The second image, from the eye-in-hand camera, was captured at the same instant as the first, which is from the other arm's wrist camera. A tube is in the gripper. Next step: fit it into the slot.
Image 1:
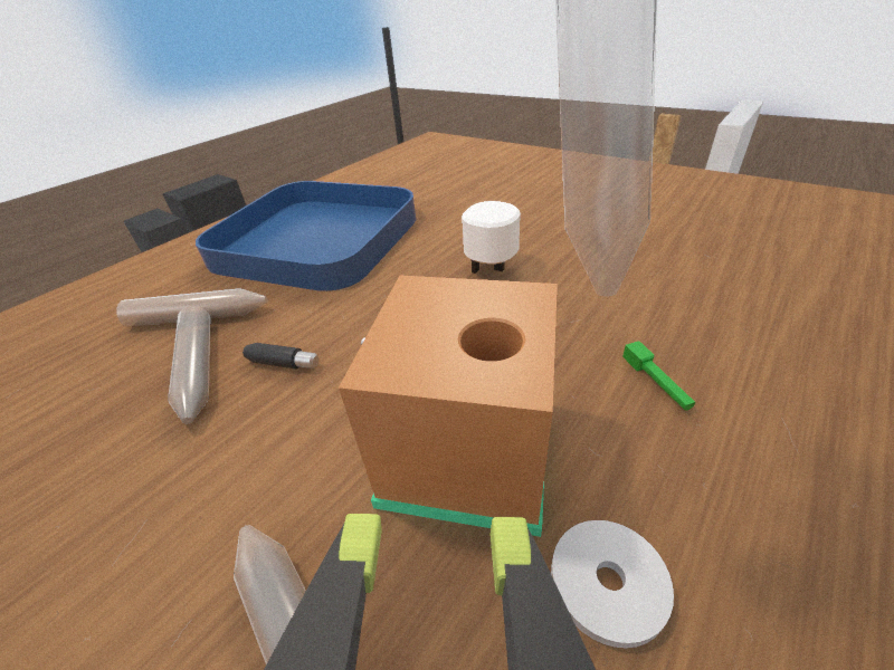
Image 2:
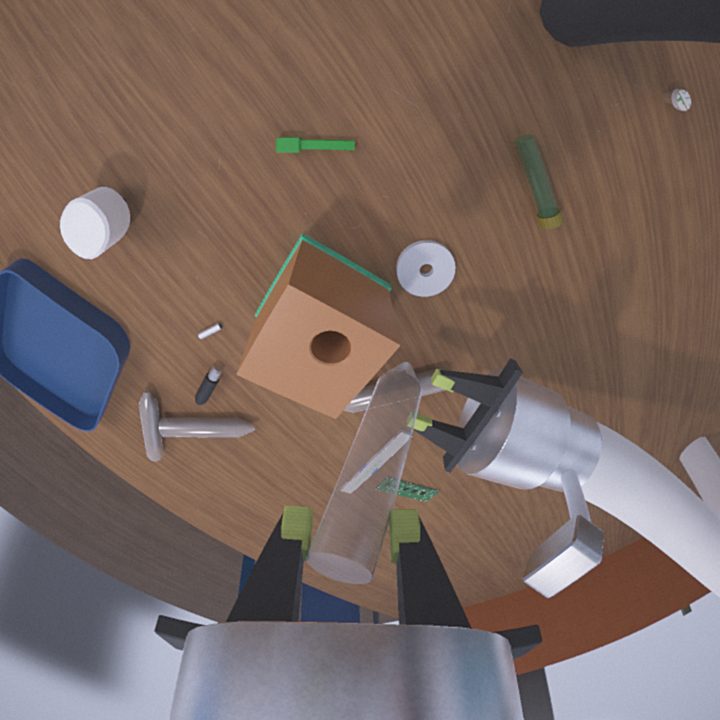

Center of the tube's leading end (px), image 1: (606, 293)
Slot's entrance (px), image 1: (491, 338)
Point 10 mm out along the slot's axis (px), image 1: (491, 318)
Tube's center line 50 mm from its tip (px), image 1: (605, 96)
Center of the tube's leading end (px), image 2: (406, 366)
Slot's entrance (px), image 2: (330, 348)
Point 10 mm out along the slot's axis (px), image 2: (330, 358)
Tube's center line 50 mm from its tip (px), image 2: (384, 436)
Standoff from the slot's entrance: 40 mm
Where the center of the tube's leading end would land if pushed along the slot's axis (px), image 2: (397, 323)
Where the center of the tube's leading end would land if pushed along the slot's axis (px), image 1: (587, 390)

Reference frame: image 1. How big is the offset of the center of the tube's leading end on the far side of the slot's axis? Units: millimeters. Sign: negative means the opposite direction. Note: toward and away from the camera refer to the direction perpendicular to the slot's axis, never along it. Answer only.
-24

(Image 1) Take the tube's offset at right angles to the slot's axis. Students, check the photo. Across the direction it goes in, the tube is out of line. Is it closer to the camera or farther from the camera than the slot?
Closer

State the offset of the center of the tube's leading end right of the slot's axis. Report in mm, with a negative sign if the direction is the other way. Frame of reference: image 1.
36

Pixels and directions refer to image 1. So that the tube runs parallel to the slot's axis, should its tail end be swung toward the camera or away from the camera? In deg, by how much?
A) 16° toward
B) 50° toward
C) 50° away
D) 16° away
A

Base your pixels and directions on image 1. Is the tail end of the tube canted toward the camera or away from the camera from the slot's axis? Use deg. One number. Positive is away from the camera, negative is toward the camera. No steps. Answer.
16
